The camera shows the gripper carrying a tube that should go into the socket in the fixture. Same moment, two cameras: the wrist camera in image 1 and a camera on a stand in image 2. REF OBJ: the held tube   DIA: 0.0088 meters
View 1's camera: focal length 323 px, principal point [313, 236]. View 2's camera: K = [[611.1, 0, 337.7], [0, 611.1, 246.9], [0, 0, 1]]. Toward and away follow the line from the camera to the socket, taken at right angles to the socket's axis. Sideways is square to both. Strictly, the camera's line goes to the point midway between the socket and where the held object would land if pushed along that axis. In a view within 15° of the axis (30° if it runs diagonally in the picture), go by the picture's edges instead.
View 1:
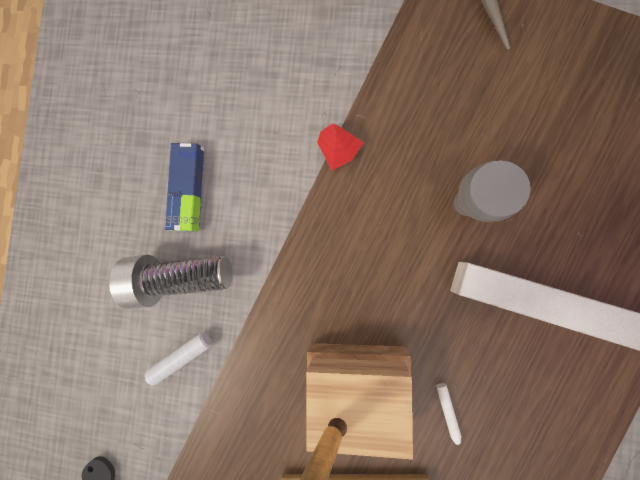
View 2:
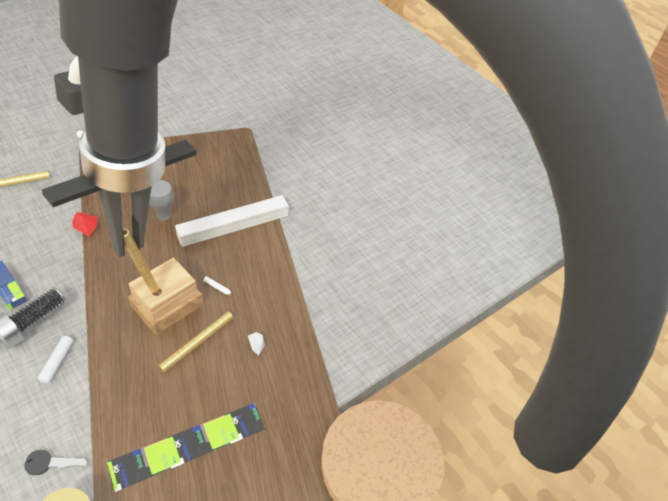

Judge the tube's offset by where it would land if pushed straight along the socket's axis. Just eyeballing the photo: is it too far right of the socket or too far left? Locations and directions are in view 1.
It's too far left.
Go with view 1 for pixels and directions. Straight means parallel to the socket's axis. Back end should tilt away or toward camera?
away
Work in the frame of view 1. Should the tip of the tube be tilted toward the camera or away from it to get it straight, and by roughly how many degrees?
Toward the camera, 2°
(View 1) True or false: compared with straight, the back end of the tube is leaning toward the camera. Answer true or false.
true
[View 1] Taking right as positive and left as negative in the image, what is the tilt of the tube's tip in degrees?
8°
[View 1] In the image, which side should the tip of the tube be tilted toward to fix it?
Left
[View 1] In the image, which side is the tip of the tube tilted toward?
Right
